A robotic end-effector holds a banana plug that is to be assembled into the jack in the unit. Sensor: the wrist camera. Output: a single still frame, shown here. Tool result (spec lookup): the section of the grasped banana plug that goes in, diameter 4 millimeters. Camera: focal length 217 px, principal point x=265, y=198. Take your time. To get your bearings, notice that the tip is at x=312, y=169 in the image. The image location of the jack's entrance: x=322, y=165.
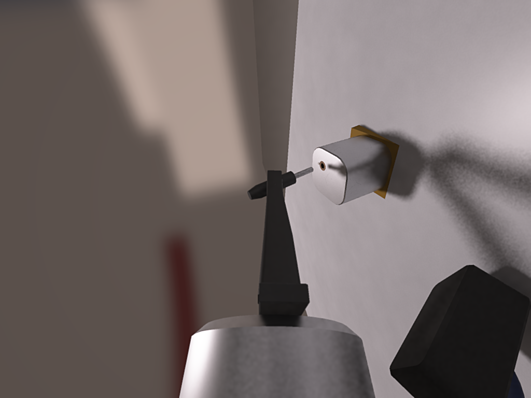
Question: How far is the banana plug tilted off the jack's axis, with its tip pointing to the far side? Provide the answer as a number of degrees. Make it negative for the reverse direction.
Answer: 2

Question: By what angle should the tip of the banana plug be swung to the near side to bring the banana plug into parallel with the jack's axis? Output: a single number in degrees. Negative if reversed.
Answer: 2

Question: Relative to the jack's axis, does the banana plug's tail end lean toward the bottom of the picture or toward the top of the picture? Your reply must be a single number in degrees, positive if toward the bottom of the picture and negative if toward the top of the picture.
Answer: 4

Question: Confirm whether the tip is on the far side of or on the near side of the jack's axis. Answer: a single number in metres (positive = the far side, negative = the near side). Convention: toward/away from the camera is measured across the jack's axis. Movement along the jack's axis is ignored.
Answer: -0.0008
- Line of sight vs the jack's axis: 58°
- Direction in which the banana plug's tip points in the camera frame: [0.88, -0.38, 0.29]
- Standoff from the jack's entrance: 0.0097 m
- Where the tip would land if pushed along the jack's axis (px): x=323, y=165
